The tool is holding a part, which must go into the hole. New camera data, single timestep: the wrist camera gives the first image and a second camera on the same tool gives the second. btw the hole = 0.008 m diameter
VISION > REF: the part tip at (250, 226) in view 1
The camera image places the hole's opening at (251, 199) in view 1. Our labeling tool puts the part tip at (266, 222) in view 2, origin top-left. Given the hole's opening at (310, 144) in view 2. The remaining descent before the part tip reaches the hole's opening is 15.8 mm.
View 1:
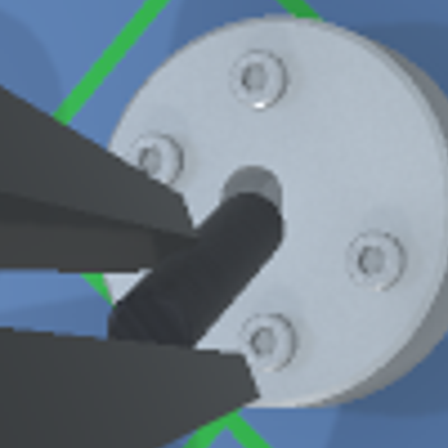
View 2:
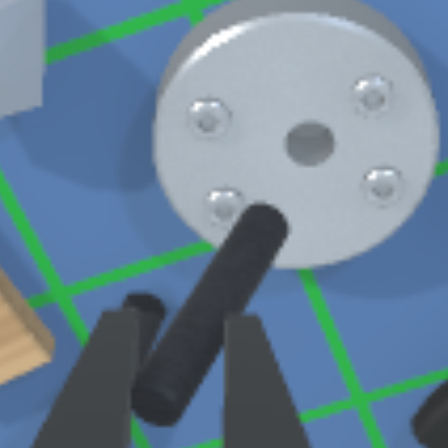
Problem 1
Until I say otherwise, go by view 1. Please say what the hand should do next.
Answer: Swing the part's back end 14 degrees toward the top of the picture and 16 degrees further from the camera, pivoting on its tip. Move the part 2.9 mm toward the top of the picture and 8.0 mm further from the camera. Then slide it straight in.
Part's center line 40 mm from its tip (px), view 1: (157, 324)
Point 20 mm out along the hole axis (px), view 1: (170, 184)
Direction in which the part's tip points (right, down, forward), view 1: [0.07, -0.25, 0.97]
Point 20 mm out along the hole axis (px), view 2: (315, 209)
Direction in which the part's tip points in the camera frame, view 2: [0.31, -0.57, 0.76]
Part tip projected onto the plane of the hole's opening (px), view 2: (264, 170)
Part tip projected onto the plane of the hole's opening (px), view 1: (310, 236)
